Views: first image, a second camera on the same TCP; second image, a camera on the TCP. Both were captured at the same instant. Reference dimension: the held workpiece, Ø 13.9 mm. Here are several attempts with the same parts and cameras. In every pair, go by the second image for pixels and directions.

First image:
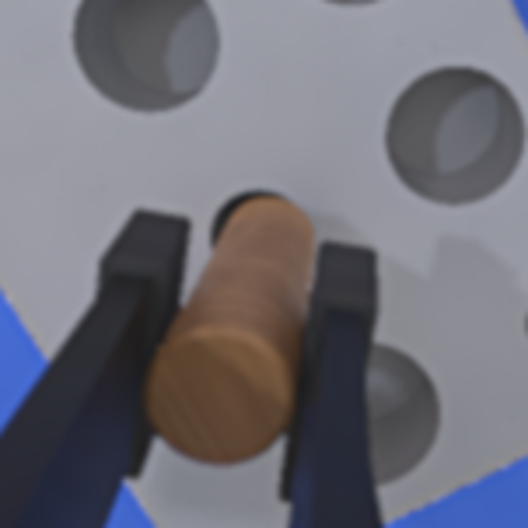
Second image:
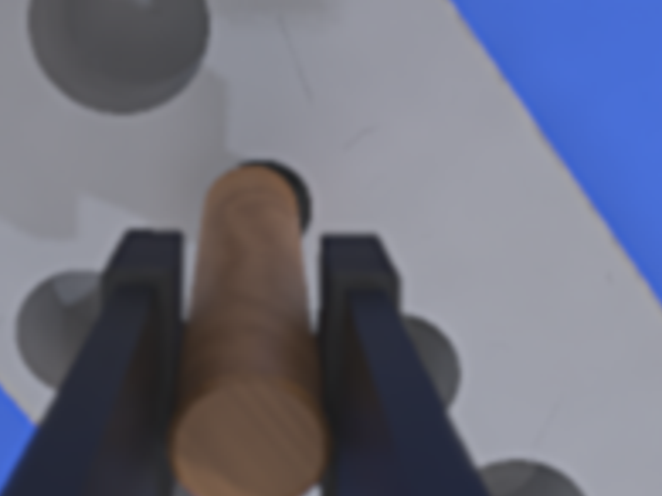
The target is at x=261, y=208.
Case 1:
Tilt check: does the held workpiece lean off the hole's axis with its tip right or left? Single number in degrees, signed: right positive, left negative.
-1
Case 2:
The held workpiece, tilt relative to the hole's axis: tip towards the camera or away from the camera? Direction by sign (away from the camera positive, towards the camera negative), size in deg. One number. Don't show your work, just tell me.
-1
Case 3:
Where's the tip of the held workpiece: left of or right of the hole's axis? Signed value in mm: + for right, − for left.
-1.8
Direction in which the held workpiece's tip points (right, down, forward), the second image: [0.00, -0.25, 0.97]

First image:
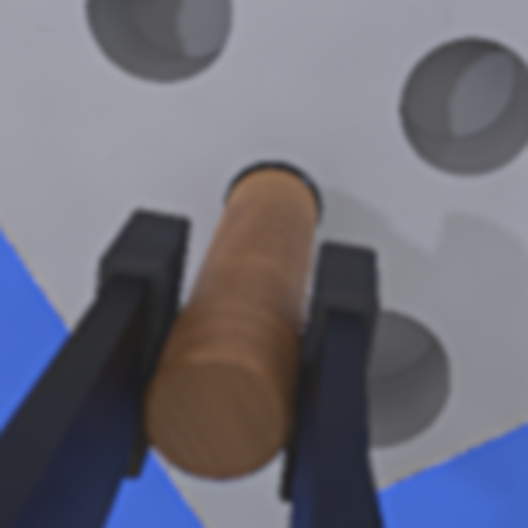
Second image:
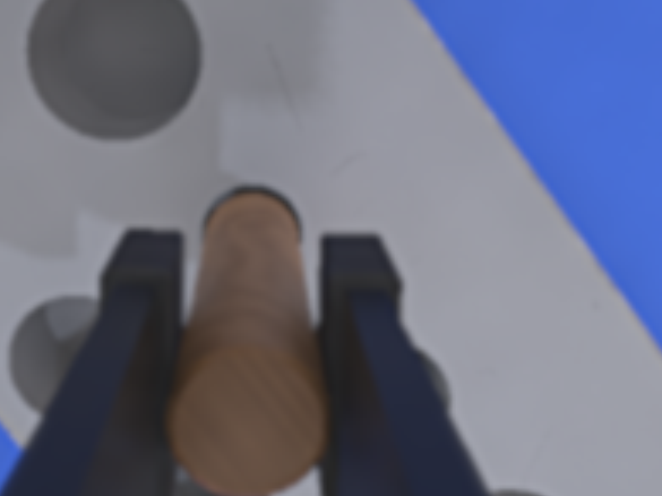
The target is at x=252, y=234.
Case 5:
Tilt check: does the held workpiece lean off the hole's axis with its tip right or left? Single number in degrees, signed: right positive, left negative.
0
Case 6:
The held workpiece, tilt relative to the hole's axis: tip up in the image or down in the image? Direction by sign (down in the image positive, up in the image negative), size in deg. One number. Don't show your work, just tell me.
0
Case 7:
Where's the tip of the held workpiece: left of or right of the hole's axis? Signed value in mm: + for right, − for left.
0.0
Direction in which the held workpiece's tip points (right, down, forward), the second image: [0.01, -0.15, 0.99]

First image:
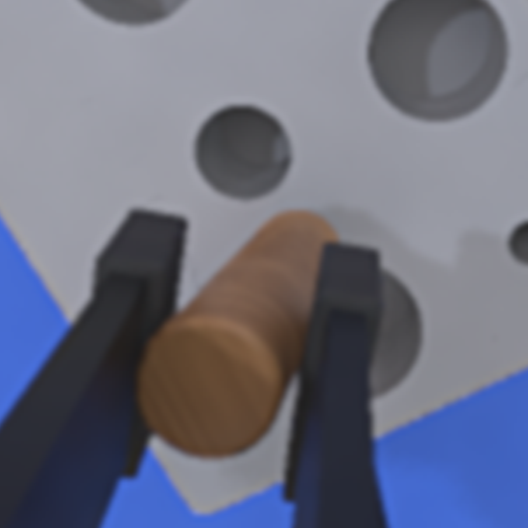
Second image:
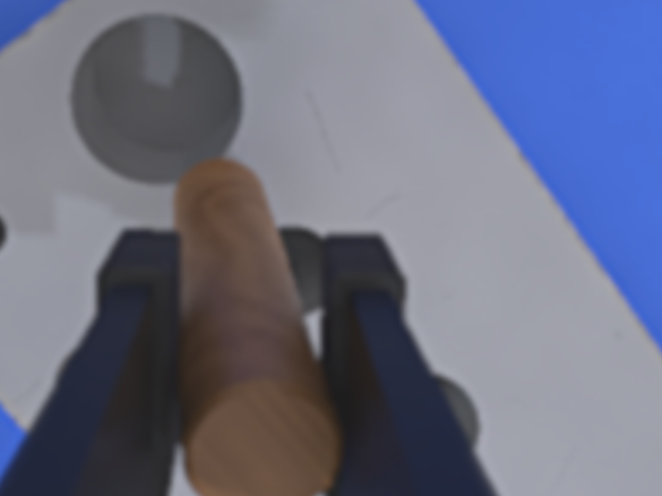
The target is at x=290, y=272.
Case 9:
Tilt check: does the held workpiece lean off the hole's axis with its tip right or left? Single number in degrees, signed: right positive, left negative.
-3
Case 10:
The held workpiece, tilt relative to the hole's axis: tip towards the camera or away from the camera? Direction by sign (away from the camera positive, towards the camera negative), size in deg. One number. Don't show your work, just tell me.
-6
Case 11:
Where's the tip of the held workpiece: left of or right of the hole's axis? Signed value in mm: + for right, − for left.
-9.7
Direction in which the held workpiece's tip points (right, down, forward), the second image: [-0.09, -0.28, 0.95]

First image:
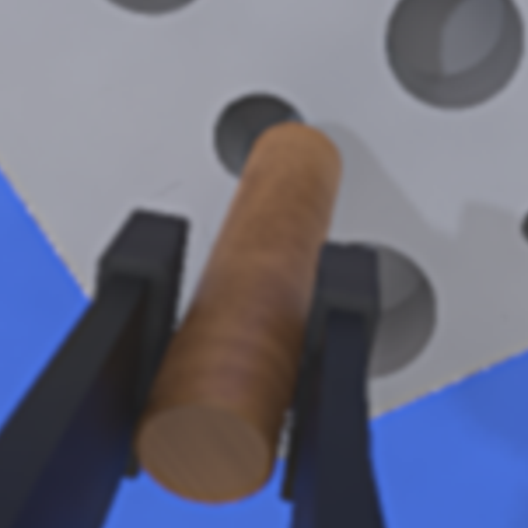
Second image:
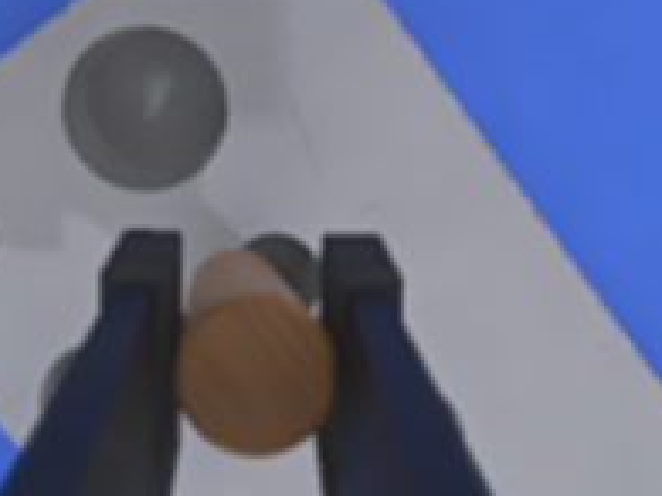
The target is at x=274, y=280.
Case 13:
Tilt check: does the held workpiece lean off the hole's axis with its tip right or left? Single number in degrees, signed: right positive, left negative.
-3
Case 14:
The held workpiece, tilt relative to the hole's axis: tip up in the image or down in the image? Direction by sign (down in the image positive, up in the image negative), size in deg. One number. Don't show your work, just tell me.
9
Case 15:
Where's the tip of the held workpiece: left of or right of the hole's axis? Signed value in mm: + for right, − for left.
-6.5
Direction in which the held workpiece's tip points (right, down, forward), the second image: [-0.05, 0.05, 1.00]
